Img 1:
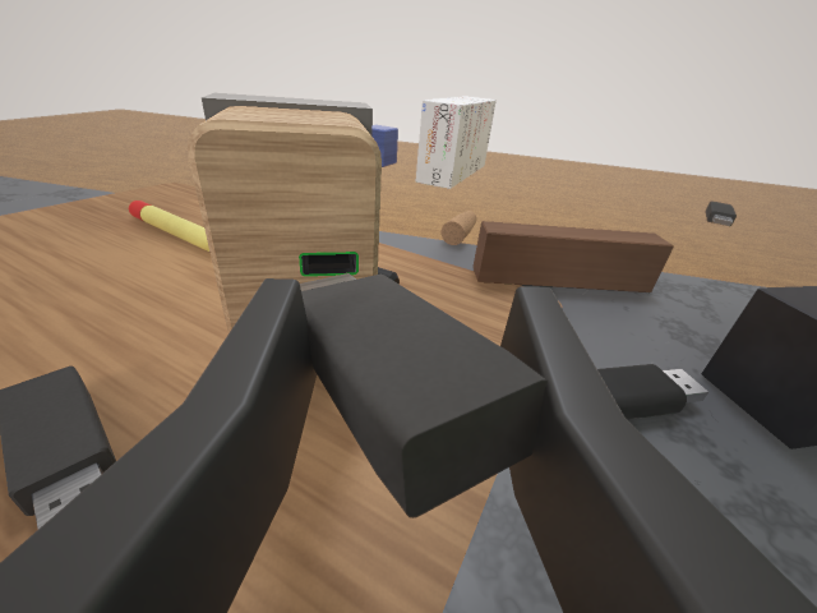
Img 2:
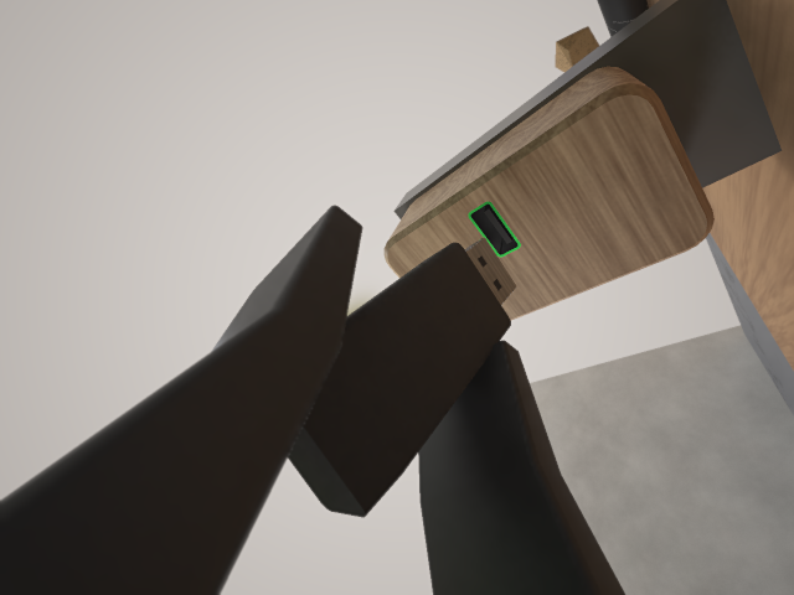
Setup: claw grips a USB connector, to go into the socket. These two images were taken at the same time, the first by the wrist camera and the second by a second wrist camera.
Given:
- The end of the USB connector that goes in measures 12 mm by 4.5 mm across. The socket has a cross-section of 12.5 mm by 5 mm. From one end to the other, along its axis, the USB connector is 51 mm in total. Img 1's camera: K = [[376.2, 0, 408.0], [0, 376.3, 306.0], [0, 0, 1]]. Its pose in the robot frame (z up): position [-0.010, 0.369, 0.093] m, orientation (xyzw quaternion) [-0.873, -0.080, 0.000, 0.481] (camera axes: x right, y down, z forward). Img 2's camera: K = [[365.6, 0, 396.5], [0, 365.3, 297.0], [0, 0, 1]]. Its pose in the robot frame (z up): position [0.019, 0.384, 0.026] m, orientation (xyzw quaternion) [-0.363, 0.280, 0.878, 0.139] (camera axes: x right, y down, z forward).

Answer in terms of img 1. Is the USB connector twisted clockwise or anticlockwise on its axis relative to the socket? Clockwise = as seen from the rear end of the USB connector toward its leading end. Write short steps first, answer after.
Across its leading end, its midline runs from [293, 295] to [350, 282]
Matched to the socket, that would run from [293, 293] to [350, 284]
So it's rolled about 4° anticlockwise
So: anticlockwise
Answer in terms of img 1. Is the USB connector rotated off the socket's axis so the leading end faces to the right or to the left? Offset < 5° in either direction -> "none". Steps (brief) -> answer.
Leading end at [322, 288]
50 mm back along its center line: [472, 437]
If it were straight, that would be at [339, 543]
The difference has a component of 138.3 px to the right
At about 10.08 px/mm, that's 138.3 / 10.08 = 13.7 mm
Its rear end leans asin(13.7 / 50) = 16° that way, so its leading end points to the left
So: left
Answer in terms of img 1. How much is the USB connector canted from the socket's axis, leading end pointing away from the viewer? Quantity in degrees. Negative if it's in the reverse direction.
11
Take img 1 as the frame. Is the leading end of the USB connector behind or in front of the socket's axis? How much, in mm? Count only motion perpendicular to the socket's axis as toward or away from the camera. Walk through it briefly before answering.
Img 1: leading end at [322, 288], socket at [329, 264]
Img 2: leading end at [492, 266], socket at [494, 230]
Let g be the gap along the axis, d the offset away from img 1's camera, and s the offset to the right in img 1
s ≈ -1.9 mm
In img 1 it looks 4.9 mm out along the axis: 0.45 g + 0.89 d + 0.02 s = 4.9
In img 2 it looks 7.1 mm out along the axis: 0.45 g - 0.61 d - 0.65 s = 7.1
Solving: g = 12.2 mm, d = -0.6 mm
So: 0.6 mm in front
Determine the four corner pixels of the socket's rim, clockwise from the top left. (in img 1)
[301, 255], [356, 253], [356, 272], [302, 274]
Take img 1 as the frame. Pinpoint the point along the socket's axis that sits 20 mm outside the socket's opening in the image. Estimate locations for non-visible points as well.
[334, 310]
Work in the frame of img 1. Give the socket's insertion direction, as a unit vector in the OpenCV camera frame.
[-0.22, -0.54, 0.81]
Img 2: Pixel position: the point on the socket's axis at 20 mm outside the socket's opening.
[485, 279]
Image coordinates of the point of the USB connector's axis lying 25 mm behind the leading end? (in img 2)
[428, 328]
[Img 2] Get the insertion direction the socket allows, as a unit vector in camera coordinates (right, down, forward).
[0.28, -0.60, 0.75]
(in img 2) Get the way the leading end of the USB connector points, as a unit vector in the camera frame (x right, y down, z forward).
[0.58, -0.45, 0.68]
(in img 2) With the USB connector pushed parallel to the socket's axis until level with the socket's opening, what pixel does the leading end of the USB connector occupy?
[497, 237]
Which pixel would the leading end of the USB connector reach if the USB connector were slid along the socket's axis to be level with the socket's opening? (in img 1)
[321, 262]
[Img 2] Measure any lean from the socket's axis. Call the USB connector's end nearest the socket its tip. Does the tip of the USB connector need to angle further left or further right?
Further left
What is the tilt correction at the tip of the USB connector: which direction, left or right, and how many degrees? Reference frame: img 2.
Left, 19°
